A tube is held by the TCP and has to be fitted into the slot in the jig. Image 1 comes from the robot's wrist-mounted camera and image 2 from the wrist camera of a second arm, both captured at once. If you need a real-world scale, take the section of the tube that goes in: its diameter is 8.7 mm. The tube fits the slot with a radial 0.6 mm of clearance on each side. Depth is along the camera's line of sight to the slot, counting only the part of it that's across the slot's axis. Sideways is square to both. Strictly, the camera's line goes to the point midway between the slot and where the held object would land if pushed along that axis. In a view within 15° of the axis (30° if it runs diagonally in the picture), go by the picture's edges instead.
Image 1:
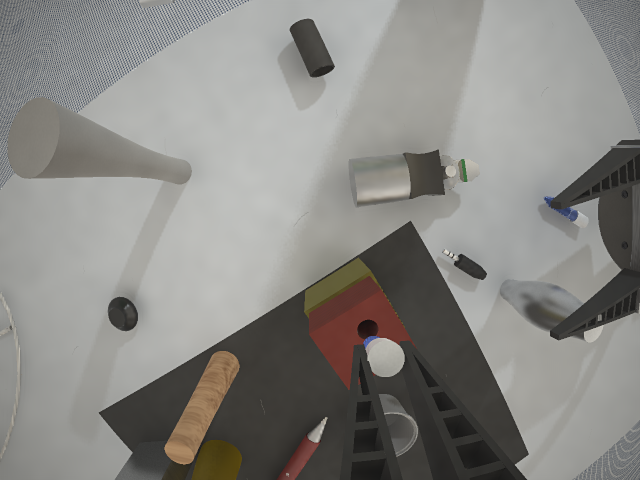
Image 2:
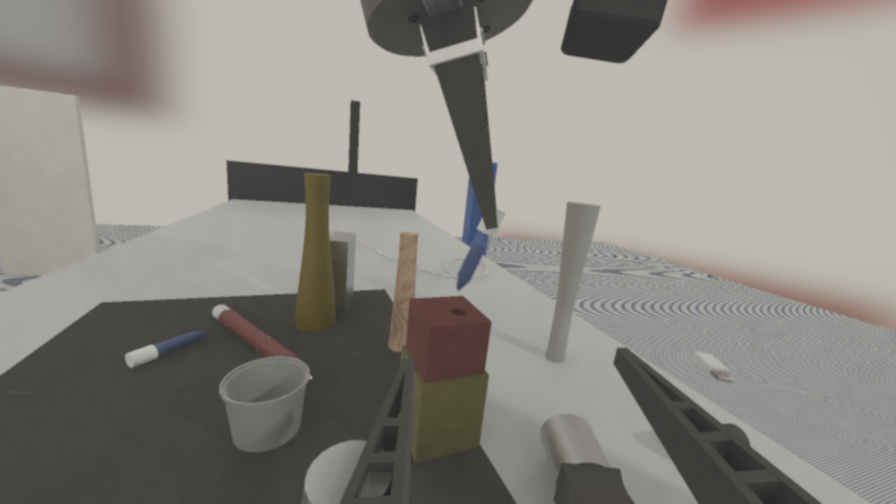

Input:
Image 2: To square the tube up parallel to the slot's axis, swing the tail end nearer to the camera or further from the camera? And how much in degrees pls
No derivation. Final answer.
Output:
Nearer, 4°
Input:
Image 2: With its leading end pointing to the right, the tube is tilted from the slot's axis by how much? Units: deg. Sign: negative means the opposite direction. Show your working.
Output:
Leading end at (457, 290)
30 mm back along its center line: (481, 242)
If it were straight, that would be at (463, 237)
The difference has a component of 18.1 px to the right
At about 1.86 px/mm, that's 18.1 / 1.86 = 9.7 mm
Its tail end leans asin(9.7 / 30) = 19° that way, so its leading end points to the left
=> -19
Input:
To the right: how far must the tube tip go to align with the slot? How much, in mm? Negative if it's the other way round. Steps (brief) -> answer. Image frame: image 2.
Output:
Leading end at (457, 290), slot at (459, 311)
Gap along the axis ≈ 12.3 mm
Pushed straight in, it lands at (455, 311)
Its miss has a component of 4.1 px to the left
Scale that way ≈ 1.78 px/mm
Offset = 4.1 / 1.78 = 2.3 mm
=> 2.3
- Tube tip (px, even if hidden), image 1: (371, 344)
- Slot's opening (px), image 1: (367, 329)
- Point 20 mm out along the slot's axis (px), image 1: (375, 347)
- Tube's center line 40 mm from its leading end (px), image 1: (382, 355)
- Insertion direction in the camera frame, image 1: [-0.03, -0.10, 0.99]
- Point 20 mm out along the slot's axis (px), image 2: (463, 278)
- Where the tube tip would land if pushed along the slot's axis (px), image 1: (367, 334)
